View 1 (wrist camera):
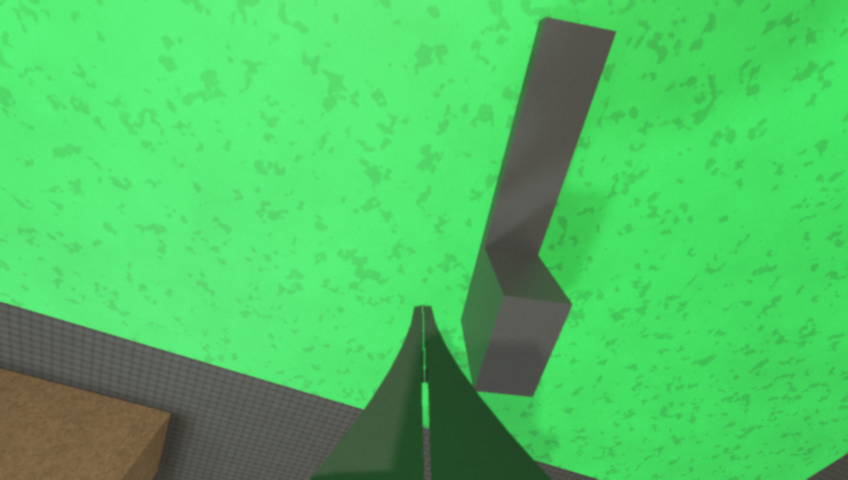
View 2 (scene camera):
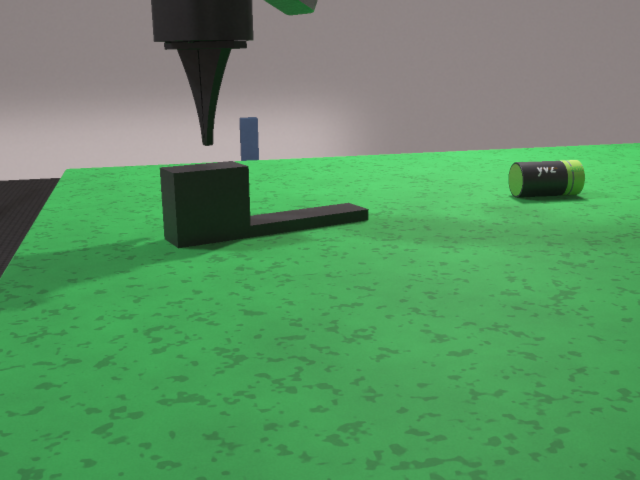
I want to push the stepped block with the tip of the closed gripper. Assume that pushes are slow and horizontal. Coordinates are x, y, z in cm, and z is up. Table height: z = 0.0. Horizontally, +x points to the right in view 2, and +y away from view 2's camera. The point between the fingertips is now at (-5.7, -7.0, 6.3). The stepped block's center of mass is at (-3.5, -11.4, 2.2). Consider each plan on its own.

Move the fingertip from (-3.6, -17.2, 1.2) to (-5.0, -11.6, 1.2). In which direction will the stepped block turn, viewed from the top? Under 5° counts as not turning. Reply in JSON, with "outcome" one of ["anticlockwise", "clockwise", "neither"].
{"outcome": "clockwise"}

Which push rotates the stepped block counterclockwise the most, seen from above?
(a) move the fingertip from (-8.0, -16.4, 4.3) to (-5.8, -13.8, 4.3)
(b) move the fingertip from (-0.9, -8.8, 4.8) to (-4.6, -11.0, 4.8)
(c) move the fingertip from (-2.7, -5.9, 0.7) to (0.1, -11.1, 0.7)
(b)

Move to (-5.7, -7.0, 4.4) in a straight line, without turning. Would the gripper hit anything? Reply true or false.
false

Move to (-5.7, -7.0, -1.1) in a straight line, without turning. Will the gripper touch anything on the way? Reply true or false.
true

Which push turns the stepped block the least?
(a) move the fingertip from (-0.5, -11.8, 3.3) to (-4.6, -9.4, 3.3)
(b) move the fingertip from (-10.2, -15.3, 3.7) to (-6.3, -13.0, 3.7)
(b)

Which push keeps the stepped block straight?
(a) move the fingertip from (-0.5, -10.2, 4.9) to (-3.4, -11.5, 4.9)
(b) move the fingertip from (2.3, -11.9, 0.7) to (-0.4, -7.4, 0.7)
(a)

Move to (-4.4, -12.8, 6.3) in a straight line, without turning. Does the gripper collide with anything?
No
